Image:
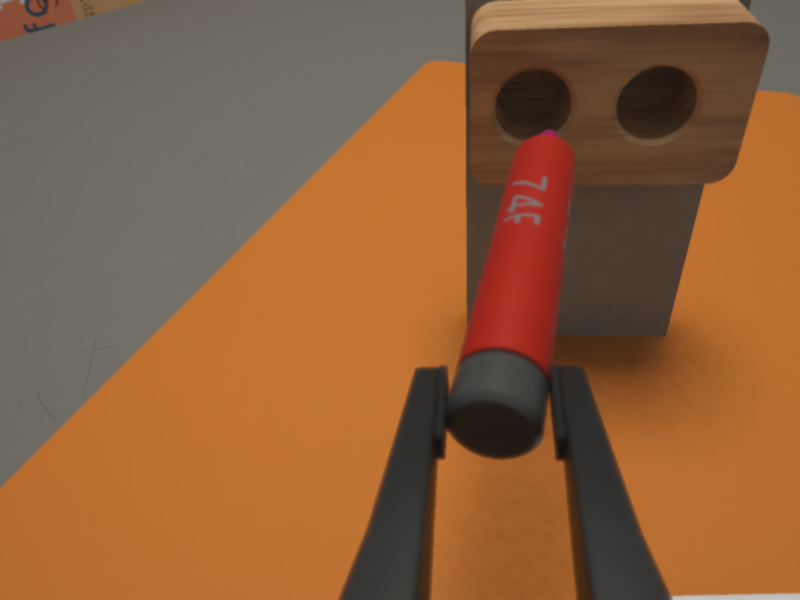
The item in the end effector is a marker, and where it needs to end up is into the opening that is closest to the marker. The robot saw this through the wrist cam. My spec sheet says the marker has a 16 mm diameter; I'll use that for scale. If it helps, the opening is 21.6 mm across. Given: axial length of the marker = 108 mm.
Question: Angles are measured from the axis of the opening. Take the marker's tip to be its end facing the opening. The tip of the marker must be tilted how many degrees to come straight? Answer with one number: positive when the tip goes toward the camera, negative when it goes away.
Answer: +2°

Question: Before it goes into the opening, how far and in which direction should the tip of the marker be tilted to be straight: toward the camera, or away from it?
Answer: 2° toward the camera

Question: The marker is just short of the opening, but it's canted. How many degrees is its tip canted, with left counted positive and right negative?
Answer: -9°

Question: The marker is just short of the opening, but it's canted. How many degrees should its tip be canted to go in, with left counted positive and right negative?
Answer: +9°

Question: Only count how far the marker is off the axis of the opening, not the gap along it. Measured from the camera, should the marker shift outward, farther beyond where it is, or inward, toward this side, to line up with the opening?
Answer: Inward

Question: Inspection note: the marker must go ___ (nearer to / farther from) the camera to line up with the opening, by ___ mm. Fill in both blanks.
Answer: Nearer to, 3.5 mm

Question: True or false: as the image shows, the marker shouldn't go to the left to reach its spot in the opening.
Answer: False

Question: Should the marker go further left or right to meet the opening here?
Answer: left
